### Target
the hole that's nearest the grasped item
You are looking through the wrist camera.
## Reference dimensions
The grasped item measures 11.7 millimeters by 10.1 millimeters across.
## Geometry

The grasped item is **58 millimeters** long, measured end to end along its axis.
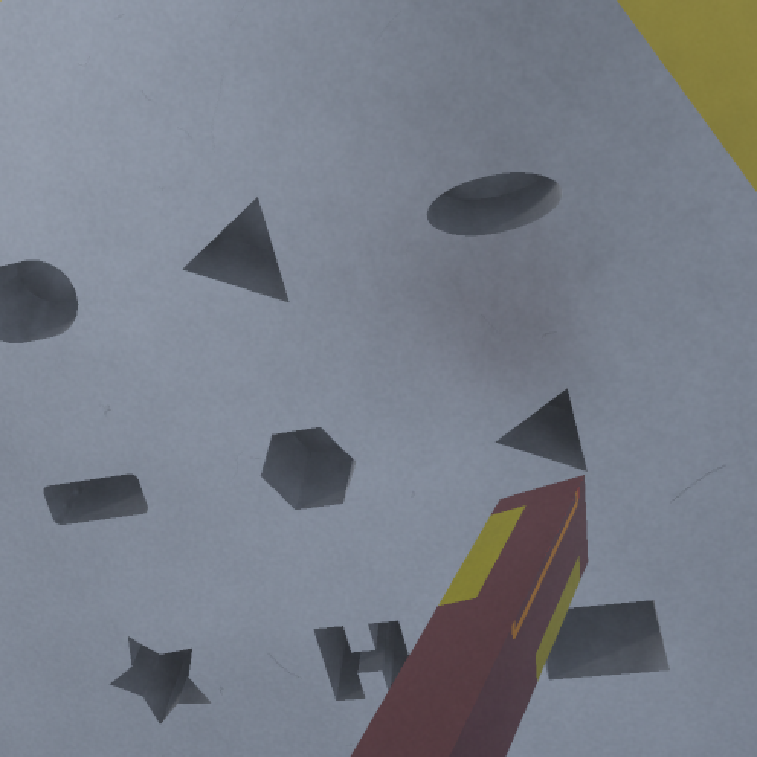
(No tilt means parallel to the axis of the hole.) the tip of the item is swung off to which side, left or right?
right
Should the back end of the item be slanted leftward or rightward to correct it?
It should be slanted rightward.
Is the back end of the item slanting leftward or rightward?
It slants leftward.
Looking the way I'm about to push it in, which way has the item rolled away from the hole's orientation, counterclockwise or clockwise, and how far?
Clockwise, 10°.
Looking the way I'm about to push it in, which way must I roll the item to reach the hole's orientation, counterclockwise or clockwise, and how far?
Counterclockwise, 10°.
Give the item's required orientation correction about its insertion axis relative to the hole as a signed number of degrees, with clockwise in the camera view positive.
-10°
